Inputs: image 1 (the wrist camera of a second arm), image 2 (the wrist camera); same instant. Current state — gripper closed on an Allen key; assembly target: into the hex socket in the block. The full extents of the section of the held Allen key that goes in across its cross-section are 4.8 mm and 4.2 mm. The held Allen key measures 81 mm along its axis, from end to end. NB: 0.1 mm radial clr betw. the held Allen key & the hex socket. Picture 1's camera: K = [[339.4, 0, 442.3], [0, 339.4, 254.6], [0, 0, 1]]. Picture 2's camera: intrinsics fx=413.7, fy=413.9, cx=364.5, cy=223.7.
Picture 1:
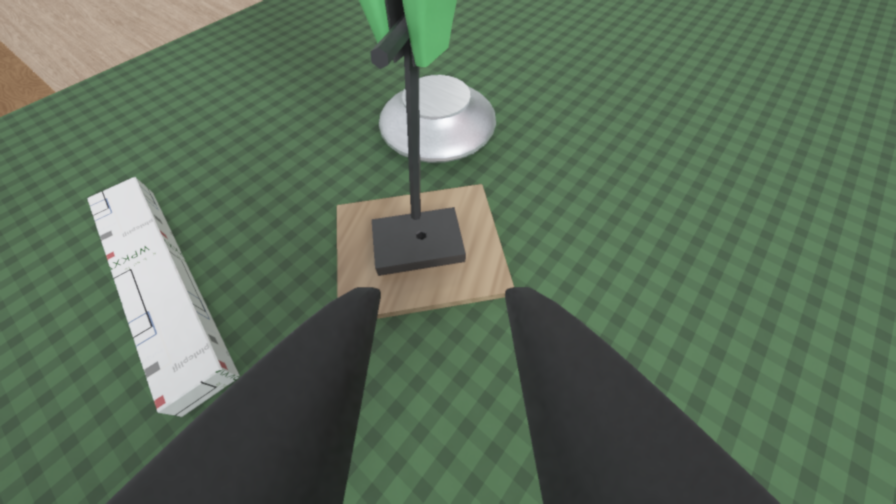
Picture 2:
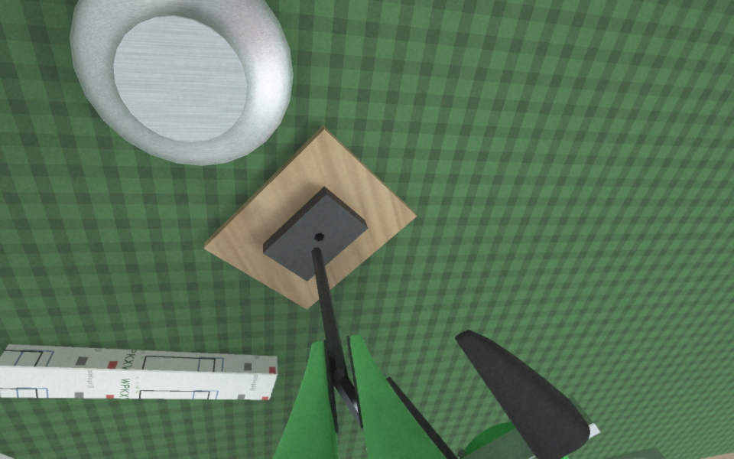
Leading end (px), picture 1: [415, 217]
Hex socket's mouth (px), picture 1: [421, 235]
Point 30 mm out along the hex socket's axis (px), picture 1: [415, 193]
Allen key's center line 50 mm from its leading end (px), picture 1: [413, 114]
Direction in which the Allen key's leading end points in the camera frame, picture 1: [-0.04, 0.63, 0.78]
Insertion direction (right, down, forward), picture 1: [0.03, 0.52, 0.85]
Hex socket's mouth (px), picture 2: [319, 237]
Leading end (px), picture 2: [316, 251]
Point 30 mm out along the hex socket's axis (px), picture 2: [327, 278]
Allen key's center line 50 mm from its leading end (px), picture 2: [329, 319]
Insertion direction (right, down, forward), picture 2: [-0.21, -0.55, 0.81]
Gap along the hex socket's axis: 11.5 mm
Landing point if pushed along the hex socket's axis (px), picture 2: [313, 236]
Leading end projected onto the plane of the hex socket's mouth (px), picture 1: [418, 231]
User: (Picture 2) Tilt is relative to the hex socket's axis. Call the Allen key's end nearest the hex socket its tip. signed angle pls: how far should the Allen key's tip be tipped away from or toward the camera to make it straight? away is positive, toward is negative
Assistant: -8.6°
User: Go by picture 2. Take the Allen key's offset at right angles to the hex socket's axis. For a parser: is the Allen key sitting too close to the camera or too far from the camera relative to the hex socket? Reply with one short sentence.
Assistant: It is too close to the camera.
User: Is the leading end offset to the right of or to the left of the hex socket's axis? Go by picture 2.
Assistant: Left
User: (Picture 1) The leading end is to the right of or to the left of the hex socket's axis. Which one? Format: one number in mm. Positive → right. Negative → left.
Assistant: -1.4
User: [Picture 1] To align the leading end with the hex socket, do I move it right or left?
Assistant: Right
